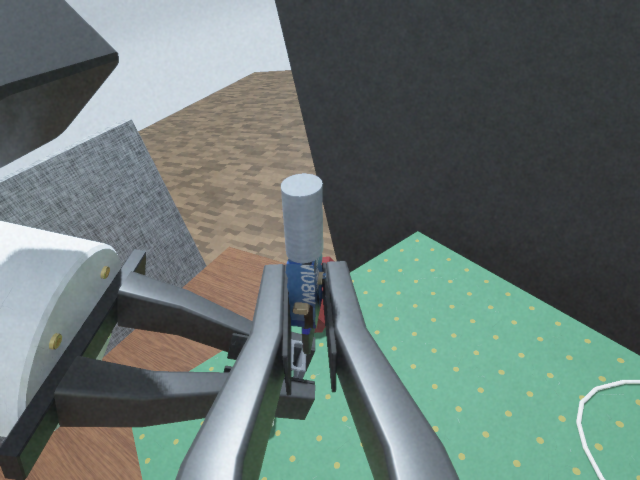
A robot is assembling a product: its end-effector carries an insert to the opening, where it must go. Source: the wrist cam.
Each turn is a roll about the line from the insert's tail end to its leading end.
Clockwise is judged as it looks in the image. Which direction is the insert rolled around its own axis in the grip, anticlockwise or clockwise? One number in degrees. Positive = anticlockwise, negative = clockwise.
-12
